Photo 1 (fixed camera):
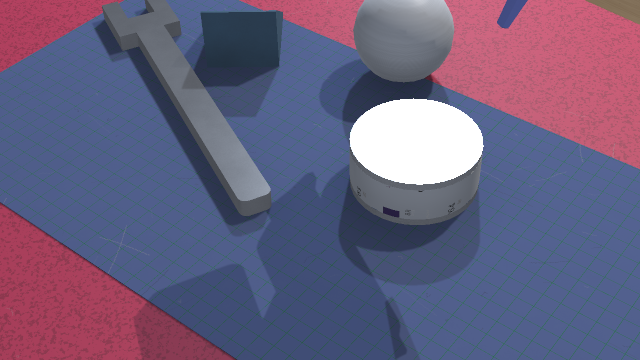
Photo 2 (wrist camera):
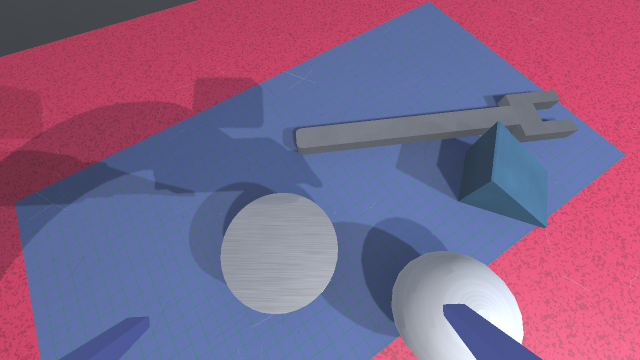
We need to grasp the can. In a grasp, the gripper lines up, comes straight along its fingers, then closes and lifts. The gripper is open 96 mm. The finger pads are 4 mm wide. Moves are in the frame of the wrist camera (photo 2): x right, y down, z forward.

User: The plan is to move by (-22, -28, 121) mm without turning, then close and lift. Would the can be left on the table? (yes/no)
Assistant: yes

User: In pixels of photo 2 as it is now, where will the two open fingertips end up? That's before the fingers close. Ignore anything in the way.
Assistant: (224, 202) and (342, 197)

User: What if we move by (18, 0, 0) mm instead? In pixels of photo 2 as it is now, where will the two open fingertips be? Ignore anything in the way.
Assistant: (205, 321) and (499, 309)

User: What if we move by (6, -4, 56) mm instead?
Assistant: (229, 256) and (404, 249)

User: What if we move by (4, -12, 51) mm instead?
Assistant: (223, 244) and (403, 236)
